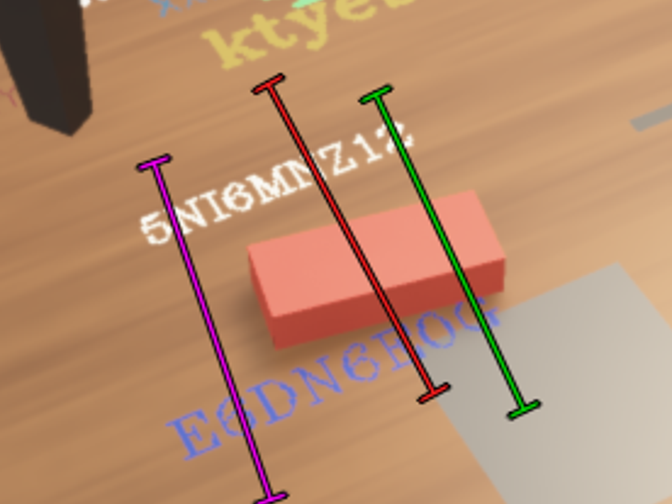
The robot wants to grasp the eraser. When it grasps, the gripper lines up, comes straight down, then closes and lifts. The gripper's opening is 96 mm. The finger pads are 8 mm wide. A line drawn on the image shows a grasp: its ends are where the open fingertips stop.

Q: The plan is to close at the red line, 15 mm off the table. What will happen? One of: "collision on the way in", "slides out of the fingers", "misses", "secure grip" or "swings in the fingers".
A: misses
